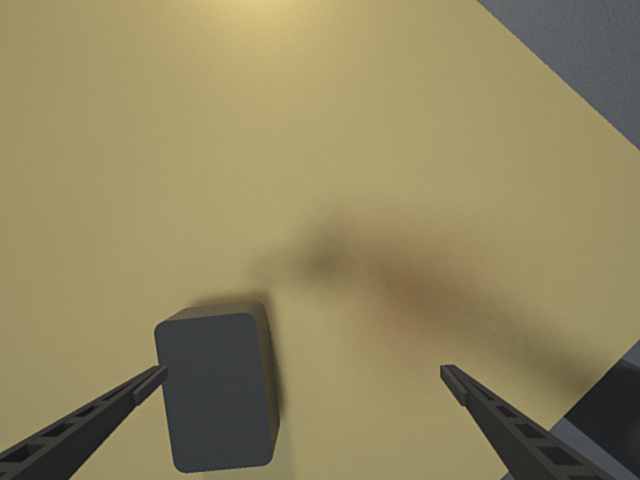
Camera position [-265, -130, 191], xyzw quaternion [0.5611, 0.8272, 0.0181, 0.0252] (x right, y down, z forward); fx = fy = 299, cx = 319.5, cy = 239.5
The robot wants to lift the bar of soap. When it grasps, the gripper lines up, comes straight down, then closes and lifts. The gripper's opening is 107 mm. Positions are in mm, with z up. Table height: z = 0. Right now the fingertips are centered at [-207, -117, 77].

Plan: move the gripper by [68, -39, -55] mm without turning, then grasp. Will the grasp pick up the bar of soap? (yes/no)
yes
